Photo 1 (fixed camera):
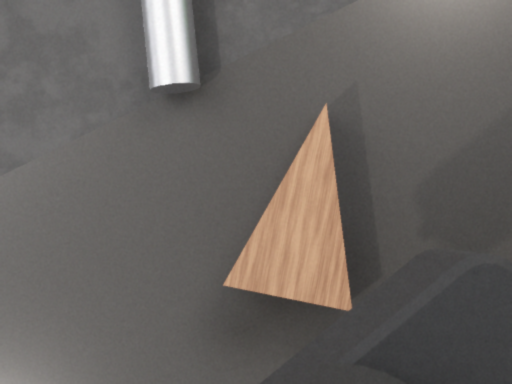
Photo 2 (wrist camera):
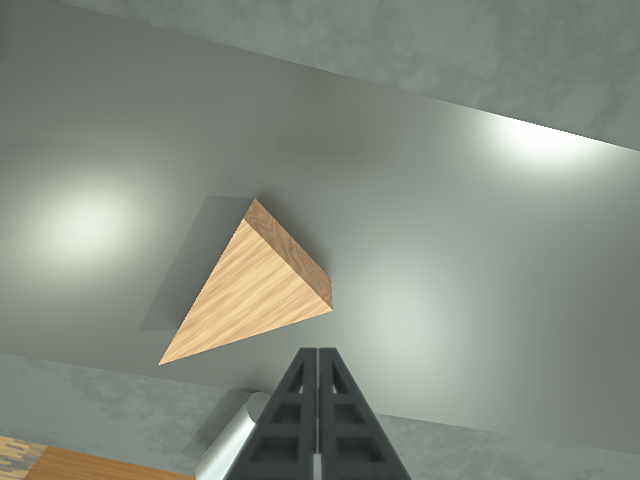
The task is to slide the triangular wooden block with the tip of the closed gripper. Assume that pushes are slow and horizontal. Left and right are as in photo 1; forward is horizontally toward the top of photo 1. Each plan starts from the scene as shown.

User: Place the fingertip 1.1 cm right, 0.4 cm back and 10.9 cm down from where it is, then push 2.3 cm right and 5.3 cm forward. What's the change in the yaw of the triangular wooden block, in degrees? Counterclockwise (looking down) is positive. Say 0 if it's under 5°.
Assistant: 41

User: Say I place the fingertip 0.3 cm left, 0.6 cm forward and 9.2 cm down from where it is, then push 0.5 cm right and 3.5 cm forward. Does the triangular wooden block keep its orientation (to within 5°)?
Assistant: Yes

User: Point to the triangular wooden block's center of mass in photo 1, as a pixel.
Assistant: (298, 232)
